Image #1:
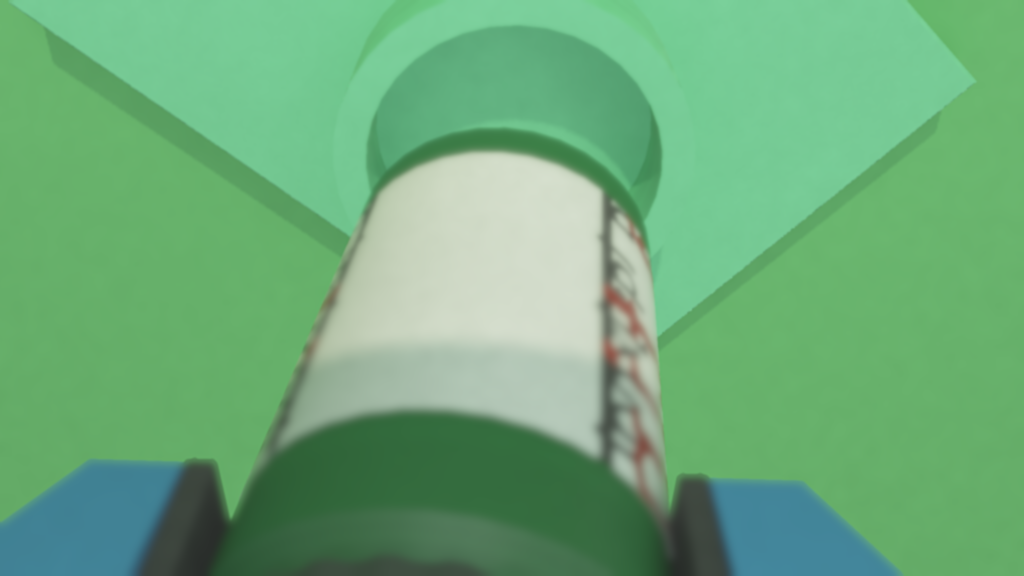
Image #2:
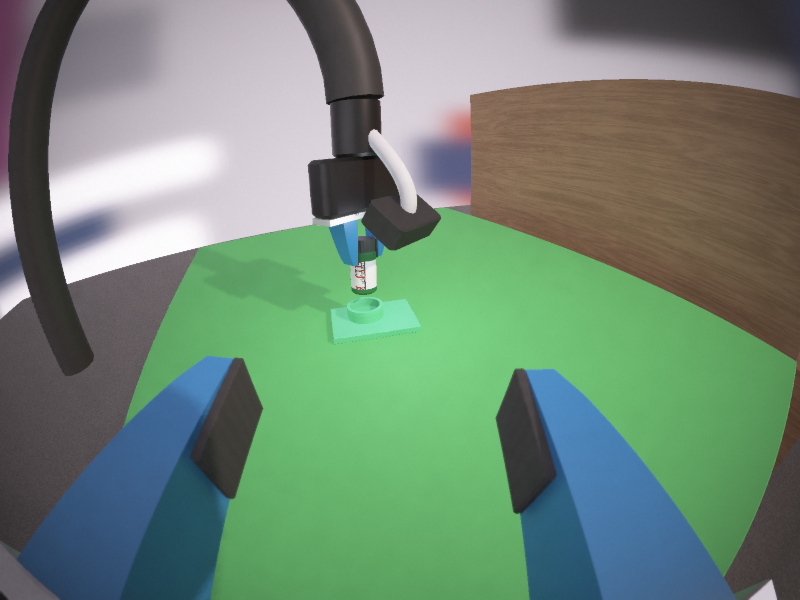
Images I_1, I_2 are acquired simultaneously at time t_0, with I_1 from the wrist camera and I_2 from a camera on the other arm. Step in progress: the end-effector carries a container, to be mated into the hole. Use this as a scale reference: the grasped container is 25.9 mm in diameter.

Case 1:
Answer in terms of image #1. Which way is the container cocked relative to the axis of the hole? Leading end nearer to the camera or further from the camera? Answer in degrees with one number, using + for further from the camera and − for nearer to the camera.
-1
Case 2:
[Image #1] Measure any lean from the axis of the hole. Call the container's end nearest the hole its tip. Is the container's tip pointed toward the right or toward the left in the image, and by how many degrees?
Toward the right, 5°
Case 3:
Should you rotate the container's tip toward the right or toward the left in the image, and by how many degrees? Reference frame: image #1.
Toward the left, 5°
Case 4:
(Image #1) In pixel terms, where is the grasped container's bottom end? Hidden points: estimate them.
(504, 247)
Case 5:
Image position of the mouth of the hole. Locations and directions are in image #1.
(514, 171)
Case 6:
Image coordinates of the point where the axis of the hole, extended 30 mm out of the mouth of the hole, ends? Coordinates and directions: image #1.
(516, 354)
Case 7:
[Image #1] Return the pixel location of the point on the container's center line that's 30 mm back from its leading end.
(461, 510)
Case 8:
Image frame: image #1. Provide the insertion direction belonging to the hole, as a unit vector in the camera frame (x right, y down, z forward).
[0.00, -0.58, 0.82]
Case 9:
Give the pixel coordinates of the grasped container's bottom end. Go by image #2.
(364, 291)
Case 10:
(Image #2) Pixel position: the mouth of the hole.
(364, 304)
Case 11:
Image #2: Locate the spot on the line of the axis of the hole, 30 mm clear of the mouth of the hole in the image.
(362, 277)
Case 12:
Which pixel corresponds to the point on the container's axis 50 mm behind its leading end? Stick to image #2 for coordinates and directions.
(362, 242)
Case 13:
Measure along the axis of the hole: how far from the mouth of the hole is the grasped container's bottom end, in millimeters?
14.7 mm
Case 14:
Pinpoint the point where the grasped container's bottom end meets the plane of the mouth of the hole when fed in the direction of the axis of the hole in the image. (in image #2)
(365, 304)
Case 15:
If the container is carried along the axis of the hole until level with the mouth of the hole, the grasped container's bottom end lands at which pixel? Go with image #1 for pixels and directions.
(505, 171)
